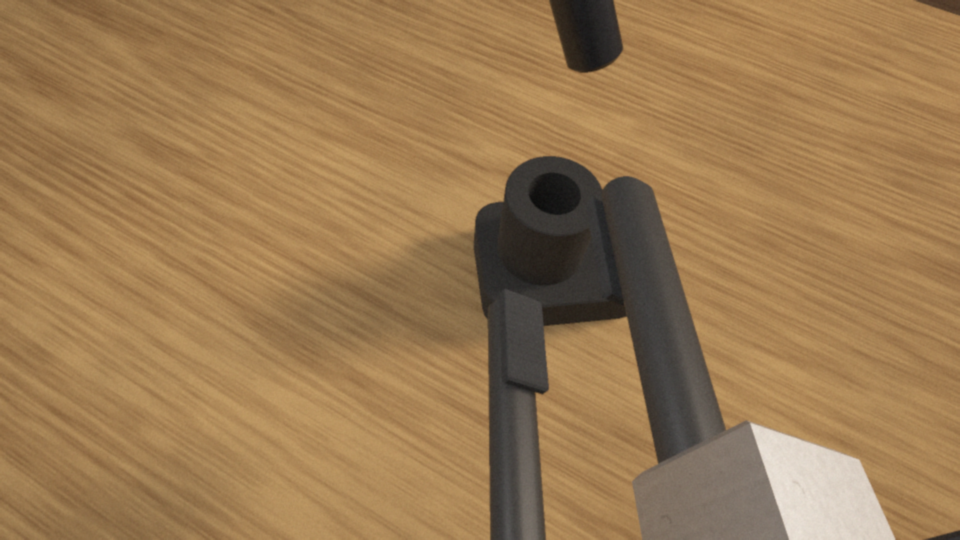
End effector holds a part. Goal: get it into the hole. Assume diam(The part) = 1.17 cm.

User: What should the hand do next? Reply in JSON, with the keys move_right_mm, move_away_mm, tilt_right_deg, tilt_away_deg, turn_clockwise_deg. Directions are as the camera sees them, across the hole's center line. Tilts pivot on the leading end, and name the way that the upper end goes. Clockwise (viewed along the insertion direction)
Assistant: {"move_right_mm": -1.3, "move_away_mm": 1.0, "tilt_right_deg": 28, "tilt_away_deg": -12, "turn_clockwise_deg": 0}
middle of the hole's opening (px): [554, 193]
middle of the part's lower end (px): [595, 61]
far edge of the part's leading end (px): [600, 50]
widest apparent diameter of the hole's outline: 53 px
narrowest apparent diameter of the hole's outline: 42 px
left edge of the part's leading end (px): [573, 66]
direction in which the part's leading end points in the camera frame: [0.35, 0.71, 0.61]
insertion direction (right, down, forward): [-0.05, 0.50, 0.87]
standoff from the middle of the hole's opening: 46.1 mm
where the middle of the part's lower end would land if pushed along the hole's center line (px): [558, 197]
